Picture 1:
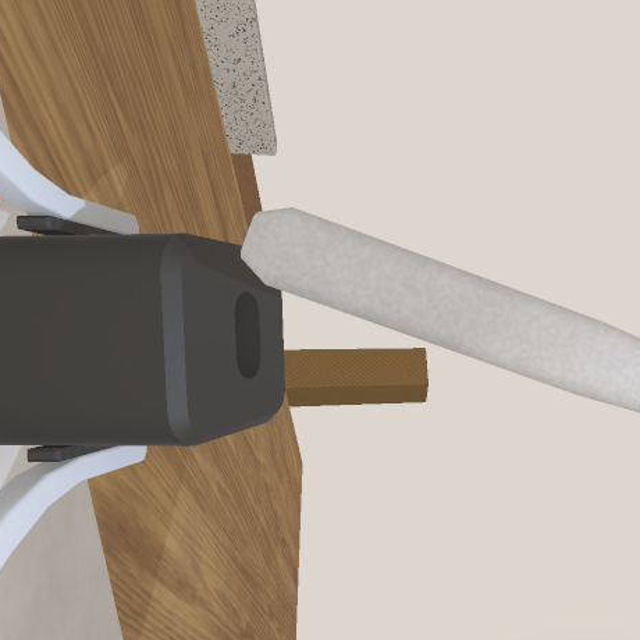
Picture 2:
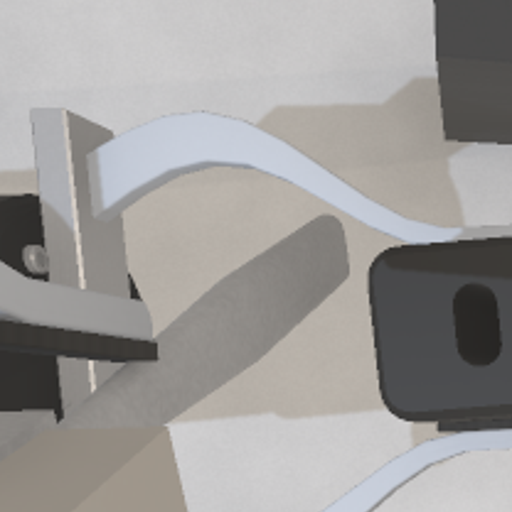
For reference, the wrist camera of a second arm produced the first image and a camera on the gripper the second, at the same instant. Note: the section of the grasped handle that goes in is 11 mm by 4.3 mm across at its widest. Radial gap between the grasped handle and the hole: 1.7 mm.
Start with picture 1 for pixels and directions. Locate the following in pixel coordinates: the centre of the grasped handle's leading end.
(250, 235)

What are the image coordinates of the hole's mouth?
(248, 335)

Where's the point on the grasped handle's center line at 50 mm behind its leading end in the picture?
(598, 361)

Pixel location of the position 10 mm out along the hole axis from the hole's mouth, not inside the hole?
(307, 335)

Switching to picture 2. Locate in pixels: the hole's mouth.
(477, 324)

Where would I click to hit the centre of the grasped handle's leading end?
(337, 244)

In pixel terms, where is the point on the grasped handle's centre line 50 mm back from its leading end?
(235, 323)

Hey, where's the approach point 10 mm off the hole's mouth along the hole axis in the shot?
(456, 319)

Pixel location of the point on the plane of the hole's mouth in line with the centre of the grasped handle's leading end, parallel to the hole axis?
(365, 253)

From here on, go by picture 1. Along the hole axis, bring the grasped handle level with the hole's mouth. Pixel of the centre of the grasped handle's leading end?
(176, 236)

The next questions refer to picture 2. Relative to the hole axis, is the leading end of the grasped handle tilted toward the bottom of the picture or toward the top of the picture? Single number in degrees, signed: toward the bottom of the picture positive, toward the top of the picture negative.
-16

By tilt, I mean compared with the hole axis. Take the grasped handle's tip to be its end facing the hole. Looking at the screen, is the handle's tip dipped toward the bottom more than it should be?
No

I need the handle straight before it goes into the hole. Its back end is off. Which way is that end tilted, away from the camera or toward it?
Toward the camera.

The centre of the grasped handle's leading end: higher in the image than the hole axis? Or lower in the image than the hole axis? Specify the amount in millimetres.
higher, 6 mm

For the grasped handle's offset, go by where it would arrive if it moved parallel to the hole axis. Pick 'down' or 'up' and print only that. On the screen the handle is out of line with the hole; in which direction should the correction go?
down

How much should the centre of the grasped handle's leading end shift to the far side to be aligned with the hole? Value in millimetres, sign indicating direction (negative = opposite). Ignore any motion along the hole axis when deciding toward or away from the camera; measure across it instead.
-21

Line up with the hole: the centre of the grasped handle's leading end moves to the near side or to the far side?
near side

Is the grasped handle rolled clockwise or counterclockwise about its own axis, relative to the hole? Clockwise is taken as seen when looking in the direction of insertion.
clockwise

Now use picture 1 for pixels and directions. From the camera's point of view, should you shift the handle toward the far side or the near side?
The far side

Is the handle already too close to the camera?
Yes

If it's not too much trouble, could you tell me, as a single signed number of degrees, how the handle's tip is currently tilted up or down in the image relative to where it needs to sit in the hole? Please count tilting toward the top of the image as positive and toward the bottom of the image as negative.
+21°
